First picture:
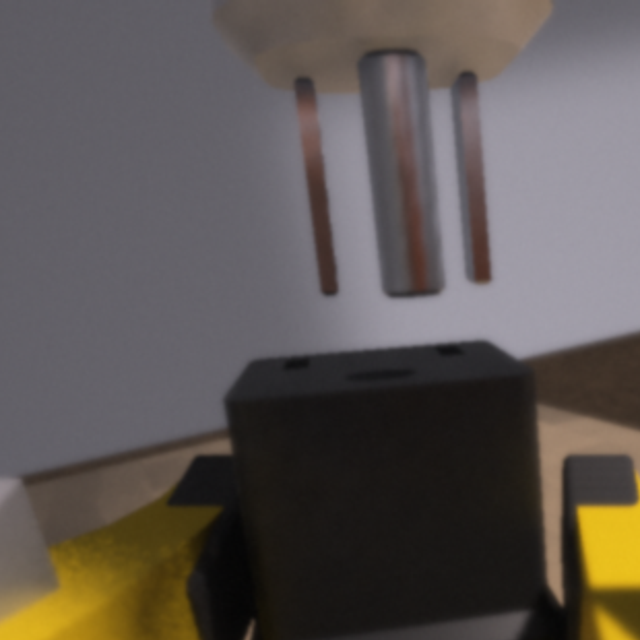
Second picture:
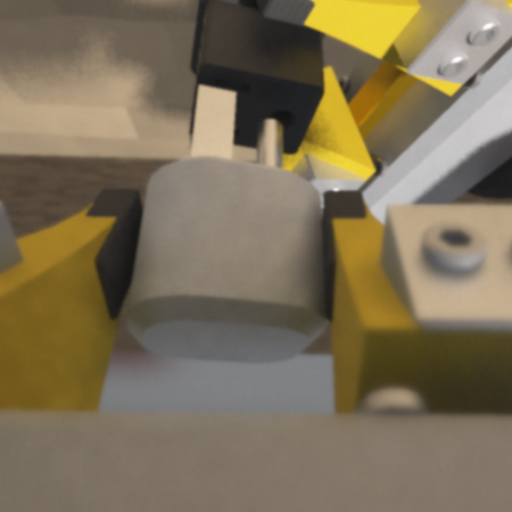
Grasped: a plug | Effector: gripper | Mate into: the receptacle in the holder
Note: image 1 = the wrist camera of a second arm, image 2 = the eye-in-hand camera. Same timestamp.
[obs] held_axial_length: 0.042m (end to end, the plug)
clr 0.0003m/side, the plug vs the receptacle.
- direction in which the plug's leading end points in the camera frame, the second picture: [-0.01, -0.87, 0.49]
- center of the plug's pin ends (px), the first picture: (409, 292)
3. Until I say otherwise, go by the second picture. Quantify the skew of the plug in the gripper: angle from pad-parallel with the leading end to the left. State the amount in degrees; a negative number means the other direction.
1
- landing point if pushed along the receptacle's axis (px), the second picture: (240, 99)
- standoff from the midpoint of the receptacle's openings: 5.2 mm
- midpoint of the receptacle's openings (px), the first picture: (376, 364)
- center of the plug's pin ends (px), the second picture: (239, 119)
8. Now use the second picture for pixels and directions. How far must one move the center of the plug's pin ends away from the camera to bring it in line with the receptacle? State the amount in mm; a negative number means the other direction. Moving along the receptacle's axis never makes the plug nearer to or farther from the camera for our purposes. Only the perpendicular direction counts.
3.8
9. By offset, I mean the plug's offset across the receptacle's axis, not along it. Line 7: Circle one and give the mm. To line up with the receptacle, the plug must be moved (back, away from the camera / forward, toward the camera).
Back, away from the camera, 3.8 mm
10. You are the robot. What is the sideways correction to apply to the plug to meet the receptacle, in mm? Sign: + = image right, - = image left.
+2.7 mm
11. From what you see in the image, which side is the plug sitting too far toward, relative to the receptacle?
The left
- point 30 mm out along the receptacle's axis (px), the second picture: (248, 248)
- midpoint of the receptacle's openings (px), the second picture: (253, 114)
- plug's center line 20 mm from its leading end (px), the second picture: (233, 211)
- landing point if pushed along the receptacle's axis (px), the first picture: (416, 356)
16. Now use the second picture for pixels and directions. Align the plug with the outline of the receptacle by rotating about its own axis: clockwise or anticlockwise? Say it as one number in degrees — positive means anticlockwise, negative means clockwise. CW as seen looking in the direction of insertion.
1
